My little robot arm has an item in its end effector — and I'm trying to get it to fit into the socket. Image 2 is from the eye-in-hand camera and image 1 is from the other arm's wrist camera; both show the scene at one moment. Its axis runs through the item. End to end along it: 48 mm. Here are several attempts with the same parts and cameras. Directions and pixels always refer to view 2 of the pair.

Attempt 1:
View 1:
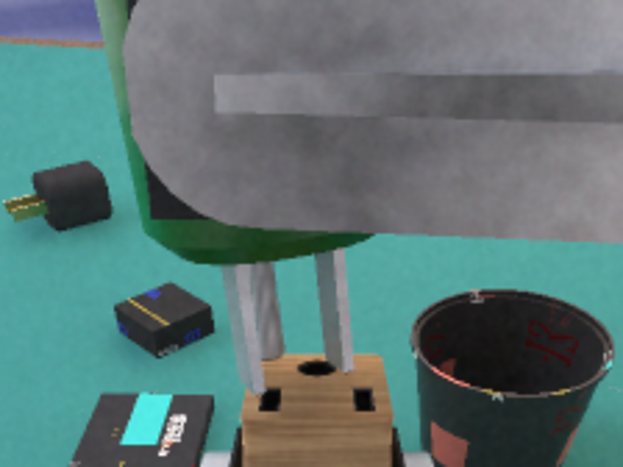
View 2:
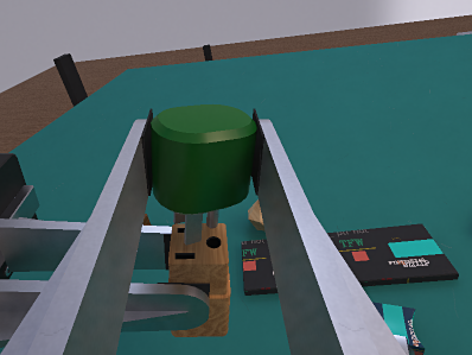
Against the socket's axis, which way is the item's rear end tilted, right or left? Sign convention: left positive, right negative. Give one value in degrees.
-3
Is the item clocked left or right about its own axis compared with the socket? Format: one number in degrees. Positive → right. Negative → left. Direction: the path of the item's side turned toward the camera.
23
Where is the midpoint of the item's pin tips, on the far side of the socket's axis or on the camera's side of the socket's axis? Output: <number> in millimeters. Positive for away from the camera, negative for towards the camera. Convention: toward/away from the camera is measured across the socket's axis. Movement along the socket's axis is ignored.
5
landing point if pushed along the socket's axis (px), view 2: (198, 233)
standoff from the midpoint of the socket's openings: 3 mm

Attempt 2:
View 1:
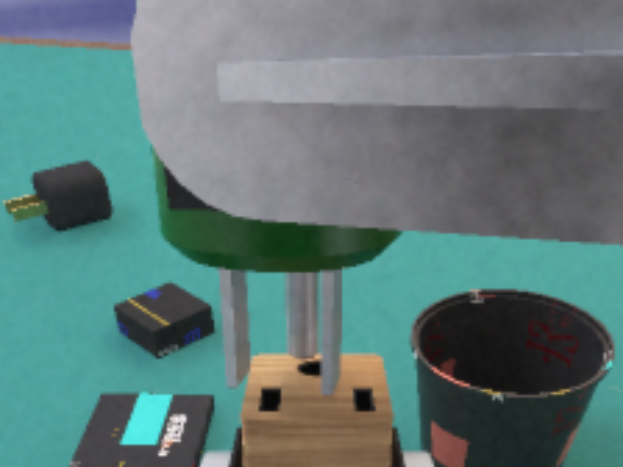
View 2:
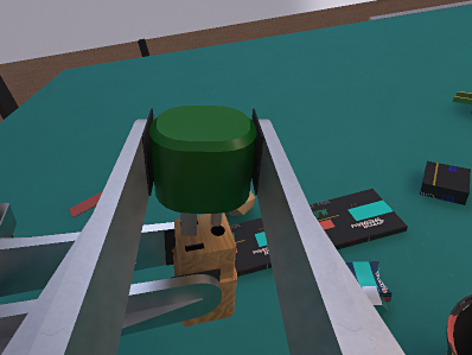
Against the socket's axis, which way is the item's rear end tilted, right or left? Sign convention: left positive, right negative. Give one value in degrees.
-1
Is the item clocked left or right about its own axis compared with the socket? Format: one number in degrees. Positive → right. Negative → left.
-12
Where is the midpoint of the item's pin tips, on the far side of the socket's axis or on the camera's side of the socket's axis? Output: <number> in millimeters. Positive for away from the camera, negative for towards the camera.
3
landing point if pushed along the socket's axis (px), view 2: (202, 226)
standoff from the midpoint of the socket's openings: 2 mm

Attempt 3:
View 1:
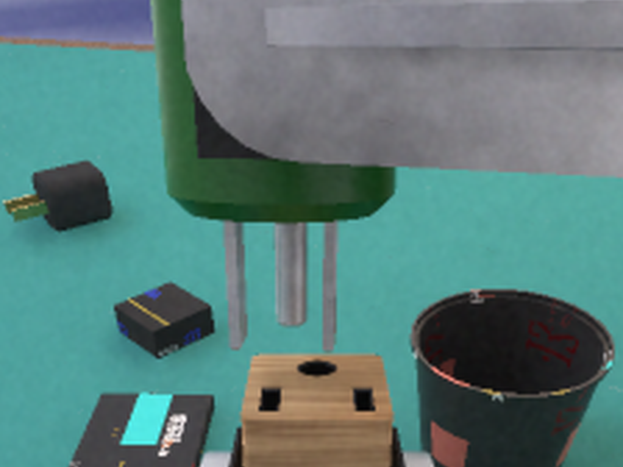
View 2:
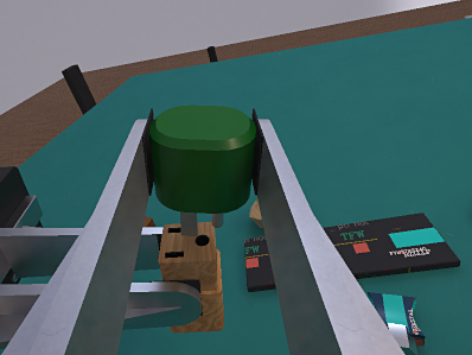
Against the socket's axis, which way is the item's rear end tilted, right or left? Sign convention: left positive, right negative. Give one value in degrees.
-4
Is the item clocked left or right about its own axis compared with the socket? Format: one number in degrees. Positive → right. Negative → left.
-4
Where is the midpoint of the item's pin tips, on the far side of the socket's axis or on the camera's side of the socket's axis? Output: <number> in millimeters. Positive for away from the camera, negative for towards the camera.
4
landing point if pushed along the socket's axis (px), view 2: (204, 232)
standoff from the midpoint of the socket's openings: 5 mm

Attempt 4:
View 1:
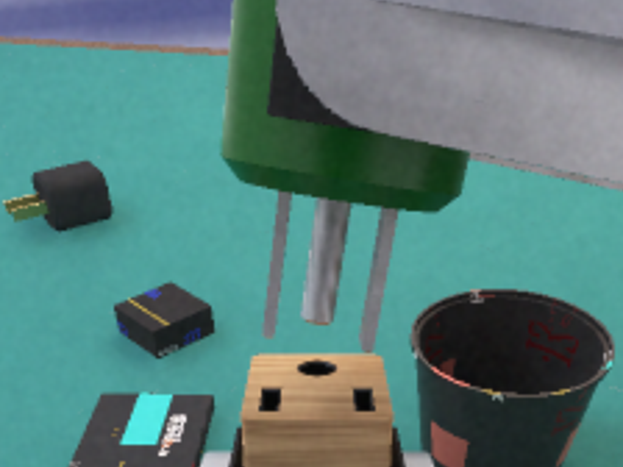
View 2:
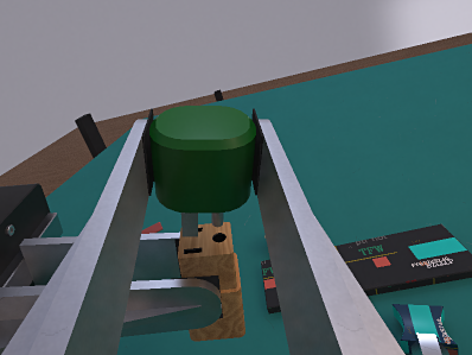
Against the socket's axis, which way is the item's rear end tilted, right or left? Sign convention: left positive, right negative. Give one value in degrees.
-6
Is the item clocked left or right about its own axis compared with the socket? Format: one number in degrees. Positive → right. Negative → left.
0
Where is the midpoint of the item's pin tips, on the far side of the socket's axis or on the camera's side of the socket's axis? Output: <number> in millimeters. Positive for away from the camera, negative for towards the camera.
0
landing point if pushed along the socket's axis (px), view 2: (205, 238)
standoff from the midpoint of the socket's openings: 8 mm

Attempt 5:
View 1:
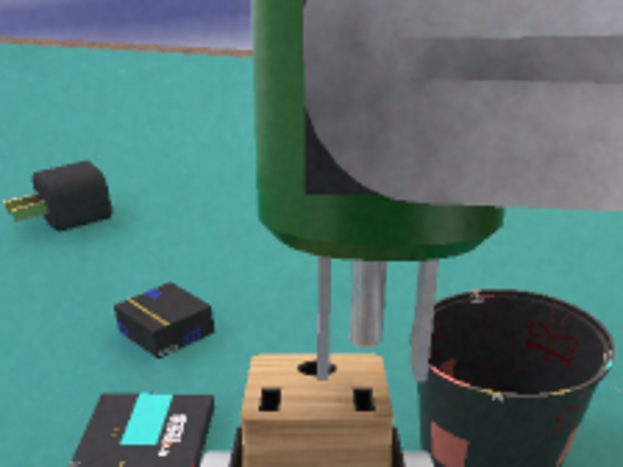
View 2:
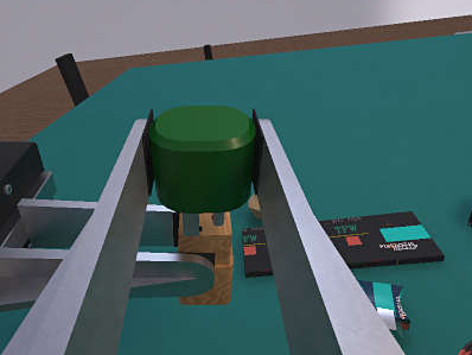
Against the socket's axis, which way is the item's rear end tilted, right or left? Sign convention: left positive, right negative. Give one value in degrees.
1
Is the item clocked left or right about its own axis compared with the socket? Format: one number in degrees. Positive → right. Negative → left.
0
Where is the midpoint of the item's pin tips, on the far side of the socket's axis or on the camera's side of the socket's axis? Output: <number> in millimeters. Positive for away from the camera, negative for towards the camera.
-7
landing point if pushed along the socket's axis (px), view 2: (204, 230)
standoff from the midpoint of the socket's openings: 4 mm

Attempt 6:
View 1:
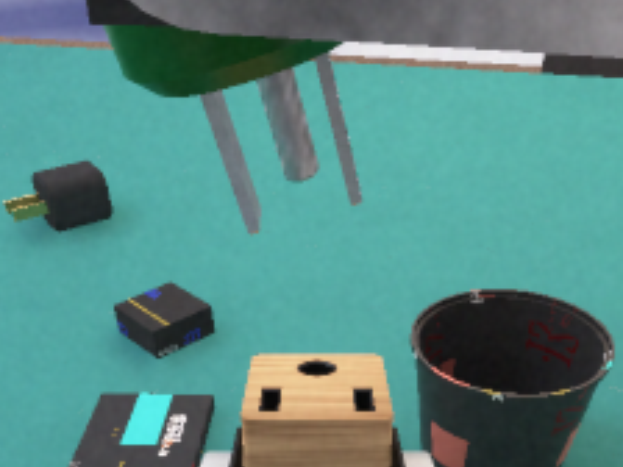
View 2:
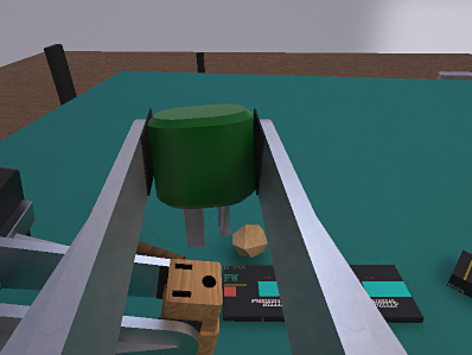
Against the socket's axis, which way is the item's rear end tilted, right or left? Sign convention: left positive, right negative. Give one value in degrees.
13
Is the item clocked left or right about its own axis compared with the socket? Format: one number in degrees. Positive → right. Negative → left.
0
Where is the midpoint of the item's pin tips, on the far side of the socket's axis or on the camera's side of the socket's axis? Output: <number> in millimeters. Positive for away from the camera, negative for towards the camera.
2
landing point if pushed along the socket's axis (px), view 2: (202, 277)
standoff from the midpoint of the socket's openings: 25 mm
